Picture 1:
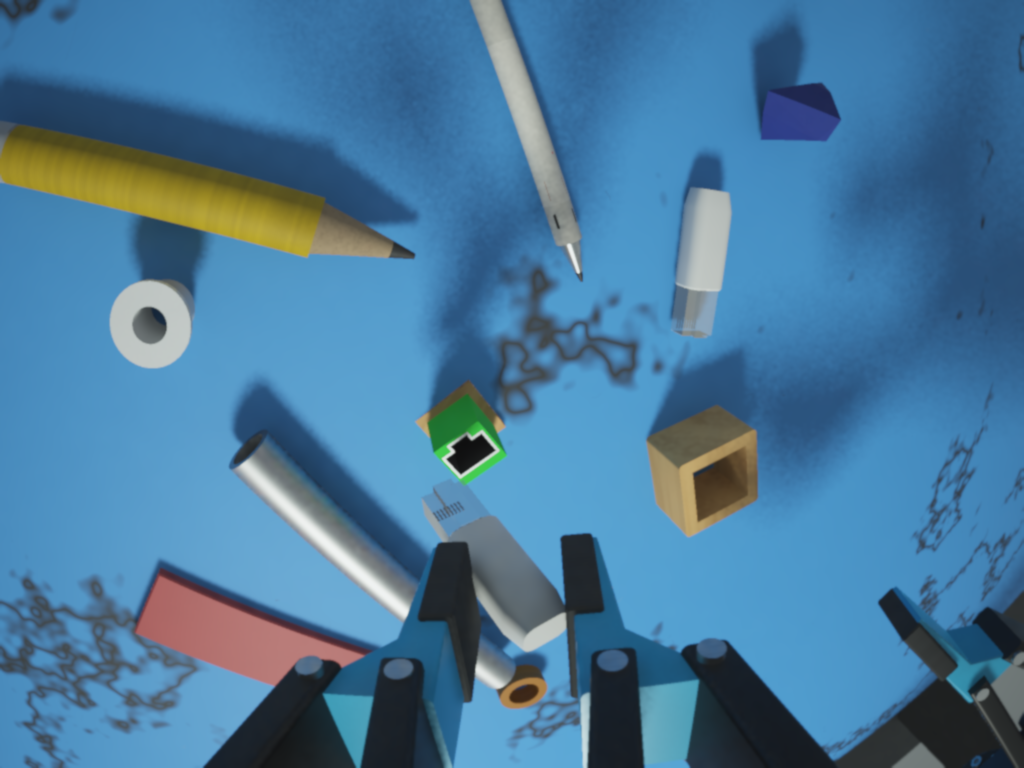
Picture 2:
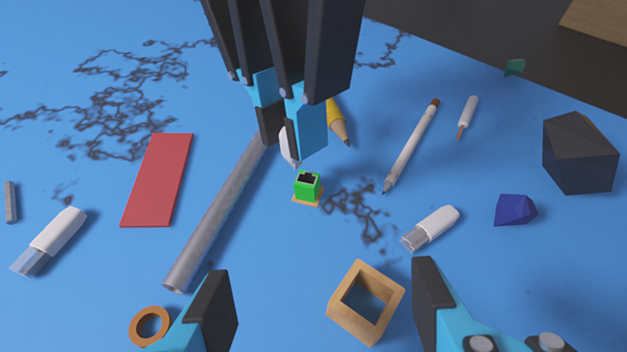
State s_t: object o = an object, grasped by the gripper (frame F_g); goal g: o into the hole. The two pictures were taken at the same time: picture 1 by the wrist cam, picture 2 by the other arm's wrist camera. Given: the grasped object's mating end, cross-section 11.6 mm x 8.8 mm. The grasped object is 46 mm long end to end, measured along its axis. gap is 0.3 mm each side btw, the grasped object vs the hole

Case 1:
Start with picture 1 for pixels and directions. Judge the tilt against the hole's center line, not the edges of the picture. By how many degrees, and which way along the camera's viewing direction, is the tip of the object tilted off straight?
13° toward the camera
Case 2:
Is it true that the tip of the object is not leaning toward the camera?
No
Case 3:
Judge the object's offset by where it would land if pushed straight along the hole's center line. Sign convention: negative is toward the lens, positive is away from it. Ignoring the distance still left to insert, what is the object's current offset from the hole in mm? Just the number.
1.6
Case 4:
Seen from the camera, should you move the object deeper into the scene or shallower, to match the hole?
Shallower
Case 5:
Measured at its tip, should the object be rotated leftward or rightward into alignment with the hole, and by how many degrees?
Rightward, 17°
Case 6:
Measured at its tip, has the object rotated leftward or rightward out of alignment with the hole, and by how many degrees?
Leftward, 17°
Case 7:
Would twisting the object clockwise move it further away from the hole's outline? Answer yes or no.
Yes
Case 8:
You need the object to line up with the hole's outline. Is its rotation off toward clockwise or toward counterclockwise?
It's off toward clockwise.
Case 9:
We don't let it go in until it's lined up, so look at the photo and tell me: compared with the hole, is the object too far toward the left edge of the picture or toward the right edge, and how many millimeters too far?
Toward the left edge, 9.8 mm
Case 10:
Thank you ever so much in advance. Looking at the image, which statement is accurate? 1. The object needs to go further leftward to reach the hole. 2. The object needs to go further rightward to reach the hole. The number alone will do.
2
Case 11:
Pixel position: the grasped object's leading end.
(443, 496)
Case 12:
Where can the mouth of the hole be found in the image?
(470, 454)
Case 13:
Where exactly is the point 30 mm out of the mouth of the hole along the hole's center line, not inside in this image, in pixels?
(493, 522)
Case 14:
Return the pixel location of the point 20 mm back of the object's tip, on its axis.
(483, 550)
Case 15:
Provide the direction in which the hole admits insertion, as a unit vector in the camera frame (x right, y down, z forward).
[-0.23, -0.41, 0.88]
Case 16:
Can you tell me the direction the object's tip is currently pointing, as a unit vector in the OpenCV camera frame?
[-0.53, -0.49, 0.69]
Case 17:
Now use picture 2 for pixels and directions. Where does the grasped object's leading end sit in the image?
(292, 161)
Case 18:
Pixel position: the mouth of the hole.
(306, 178)
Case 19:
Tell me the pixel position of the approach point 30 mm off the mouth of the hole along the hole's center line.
(303, 149)
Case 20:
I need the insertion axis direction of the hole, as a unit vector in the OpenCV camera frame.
[0.04, 0.64, 0.77]
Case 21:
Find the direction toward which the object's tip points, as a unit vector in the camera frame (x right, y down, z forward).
[-0.06, 0.33, 0.94]
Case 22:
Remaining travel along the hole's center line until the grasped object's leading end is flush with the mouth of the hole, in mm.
13.1 mm
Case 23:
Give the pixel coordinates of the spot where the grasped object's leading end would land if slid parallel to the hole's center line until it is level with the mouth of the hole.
(294, 173)
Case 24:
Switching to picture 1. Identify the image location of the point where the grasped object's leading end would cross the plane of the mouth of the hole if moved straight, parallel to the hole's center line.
(437, 468)
